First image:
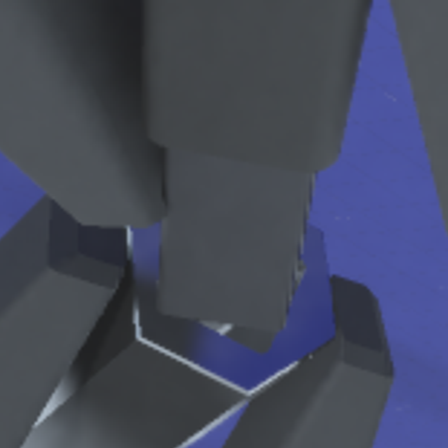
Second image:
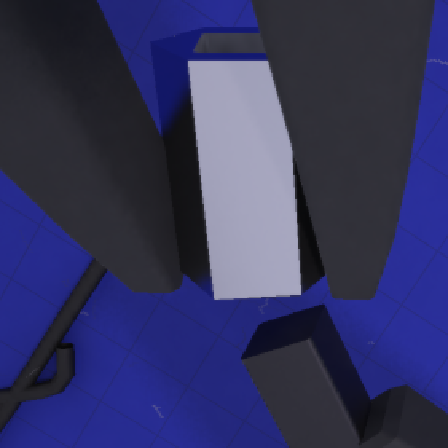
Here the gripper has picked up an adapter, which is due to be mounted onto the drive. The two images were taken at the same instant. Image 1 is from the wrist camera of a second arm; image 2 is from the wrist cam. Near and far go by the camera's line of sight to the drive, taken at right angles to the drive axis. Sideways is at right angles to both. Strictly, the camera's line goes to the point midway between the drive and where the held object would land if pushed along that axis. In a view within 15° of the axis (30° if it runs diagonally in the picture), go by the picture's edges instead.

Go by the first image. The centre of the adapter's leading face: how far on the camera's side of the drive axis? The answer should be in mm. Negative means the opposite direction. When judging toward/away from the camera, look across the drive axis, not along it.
-3.8
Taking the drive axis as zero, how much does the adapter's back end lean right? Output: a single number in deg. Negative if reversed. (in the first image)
-21.1
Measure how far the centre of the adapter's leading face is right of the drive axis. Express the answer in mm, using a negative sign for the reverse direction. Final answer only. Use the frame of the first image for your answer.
+0.4
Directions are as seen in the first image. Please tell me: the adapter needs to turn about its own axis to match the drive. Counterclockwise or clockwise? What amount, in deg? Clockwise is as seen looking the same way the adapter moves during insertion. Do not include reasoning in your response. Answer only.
Clockwise, 11.2°
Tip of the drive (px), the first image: [233, 268]
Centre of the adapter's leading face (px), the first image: [236, 281]
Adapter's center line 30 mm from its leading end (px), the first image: [131, 369]
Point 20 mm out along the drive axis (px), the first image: [224, 346]
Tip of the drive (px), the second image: [283, 330]
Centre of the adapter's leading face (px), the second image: [262, 267]
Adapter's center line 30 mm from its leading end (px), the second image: [247, 94]
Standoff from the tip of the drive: 10.7 mm
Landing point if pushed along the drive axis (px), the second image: [288, 320]
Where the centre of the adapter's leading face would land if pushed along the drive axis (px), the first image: [241, 237]
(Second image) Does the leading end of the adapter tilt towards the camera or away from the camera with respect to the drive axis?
Away
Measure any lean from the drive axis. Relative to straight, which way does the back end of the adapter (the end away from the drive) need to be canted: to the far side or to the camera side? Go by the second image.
Far side
